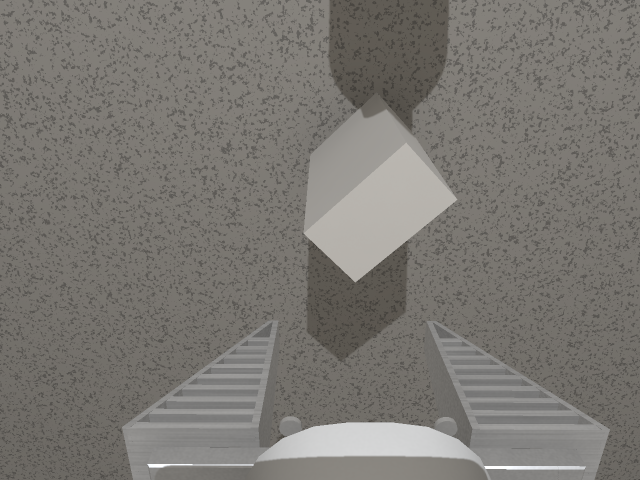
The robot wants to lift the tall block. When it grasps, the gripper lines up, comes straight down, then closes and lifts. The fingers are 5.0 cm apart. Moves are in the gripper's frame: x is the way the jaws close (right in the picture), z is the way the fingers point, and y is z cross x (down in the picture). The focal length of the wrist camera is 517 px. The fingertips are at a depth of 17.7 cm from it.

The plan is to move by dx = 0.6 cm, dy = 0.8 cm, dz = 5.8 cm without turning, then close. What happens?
The fingers miss it, and close on air.
